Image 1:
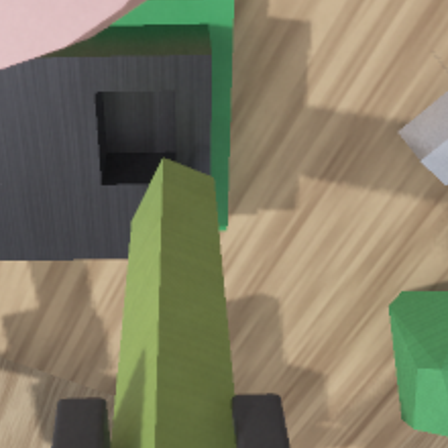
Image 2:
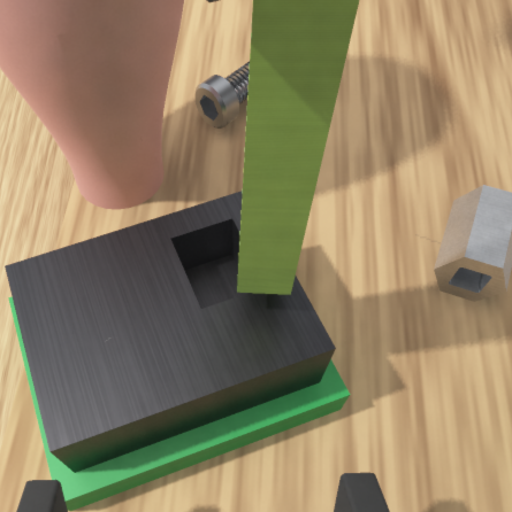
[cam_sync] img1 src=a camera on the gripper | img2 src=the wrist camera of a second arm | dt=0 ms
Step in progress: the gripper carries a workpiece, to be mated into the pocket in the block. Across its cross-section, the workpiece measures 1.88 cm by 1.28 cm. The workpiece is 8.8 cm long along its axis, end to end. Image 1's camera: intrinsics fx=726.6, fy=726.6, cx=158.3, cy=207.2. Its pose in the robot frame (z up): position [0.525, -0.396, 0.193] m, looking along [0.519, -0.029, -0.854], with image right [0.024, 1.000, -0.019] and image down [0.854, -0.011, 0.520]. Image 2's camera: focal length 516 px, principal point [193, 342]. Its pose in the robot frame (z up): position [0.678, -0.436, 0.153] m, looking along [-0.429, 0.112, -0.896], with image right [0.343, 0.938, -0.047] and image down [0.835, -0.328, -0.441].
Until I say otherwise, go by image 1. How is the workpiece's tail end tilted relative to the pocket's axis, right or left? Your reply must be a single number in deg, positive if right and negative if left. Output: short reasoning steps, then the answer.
Tip at [172, 198]
50 mm back along its center line: [171, 341]
If it were straight, that would be at [171, 341]
The difference has a component of 0.0 px right
At about 5.64 px/mm, that's 0.0 / 5.64 = 0.0 mm
Its tail end leans asin(0.0 / 50) = 0° that way
Final answer: 0
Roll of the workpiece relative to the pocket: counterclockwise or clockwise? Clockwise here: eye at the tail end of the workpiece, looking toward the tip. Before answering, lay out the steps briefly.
Across its tip, its midline runs from [150, 189] to [193, 206]
Matched to the pocket, that would run from [148, 198] to [196, 197]
So it's rolled about 25° clockwise
Final answer: clockwise
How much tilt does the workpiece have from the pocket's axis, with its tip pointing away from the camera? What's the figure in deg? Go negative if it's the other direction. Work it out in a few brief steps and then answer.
Tip at [172, 198]
50 mm back along its center line: [171, 341]
If it were straight, that would be at [171, 341]
The difference has a component of 0.0 px towards the camera
At about 4.28 px/mm, that's 0.0 / 4.28 = 0.0 mm
Its tail end leans asin(0.0 / 50) = 0° that way
Final answer: 0
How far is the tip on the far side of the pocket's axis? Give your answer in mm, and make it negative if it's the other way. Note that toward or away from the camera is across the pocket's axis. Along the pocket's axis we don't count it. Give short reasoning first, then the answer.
Image 1: tip at [172, 198], pocket at [136, 139]
Image 2: tip at [264, 263], pocket at [217, 261]
Let g be the gap along the axis, d the offset away from image 1's camera, and s the offset to the right in image 1
s ≈ 9.1 mm
In image 1 it looks 12.8 mm out along the axis: 0.44 g + 0.9 d - 0.05 s = 12.8
In image 2 it looks -0.5 mm out along the axis: 0.58 g - 0.78 d + 0.24 s = -0.5
Solving: g = 9.2 mm, d = 10.3 mm
Final answer: 10.3
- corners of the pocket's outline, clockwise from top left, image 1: [94, 92], [175, 90], [176, 184], [101, 184]
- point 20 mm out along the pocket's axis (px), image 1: [132, 180]
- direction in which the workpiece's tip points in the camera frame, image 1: [0.02, -0.52, 0.85]
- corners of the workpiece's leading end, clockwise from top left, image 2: [243, 234], [287, 236], [287, 293], [240, 291]
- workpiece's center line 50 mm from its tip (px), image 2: [287, 85]
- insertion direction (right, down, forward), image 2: [0.05, 0.44, 0.90]
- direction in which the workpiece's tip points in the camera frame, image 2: [0.05, 0.44, 0.90]
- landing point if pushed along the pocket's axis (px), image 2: [261, 283]
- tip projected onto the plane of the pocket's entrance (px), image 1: [172, 178]
